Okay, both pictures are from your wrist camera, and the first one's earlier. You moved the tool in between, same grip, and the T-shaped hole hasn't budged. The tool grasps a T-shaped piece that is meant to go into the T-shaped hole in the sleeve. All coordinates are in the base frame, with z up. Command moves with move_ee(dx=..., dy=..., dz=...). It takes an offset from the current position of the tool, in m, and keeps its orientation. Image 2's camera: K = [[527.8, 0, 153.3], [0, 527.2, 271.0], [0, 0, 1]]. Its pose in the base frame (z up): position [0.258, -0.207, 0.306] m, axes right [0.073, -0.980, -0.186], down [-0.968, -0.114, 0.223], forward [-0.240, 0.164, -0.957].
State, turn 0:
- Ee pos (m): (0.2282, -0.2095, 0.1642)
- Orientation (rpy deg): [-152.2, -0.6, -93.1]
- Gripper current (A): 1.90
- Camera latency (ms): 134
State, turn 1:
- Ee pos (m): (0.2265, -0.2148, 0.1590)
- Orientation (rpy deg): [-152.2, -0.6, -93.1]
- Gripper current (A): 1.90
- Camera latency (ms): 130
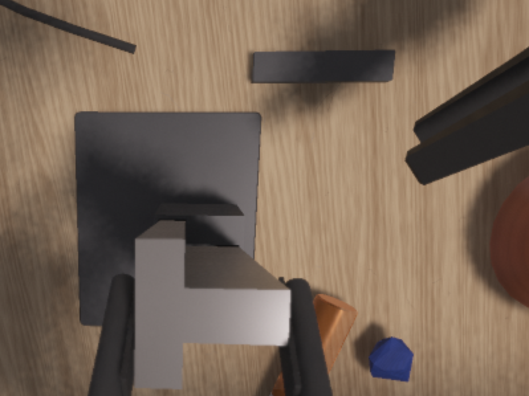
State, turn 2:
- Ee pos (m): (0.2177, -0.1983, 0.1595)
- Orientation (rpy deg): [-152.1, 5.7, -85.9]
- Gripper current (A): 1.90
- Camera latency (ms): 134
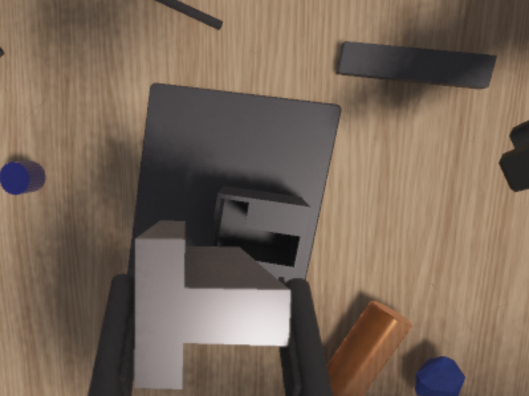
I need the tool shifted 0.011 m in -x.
move_ee(dx=-0.0110, dy=0.0000, dz=0.0000)
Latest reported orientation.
[-152.1, 5.7, -85.9]
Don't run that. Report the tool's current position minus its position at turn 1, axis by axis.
(-0.0088, 0.0165, 0.0005)
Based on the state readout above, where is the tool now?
(0.2177, -0.1983, 0.1595)
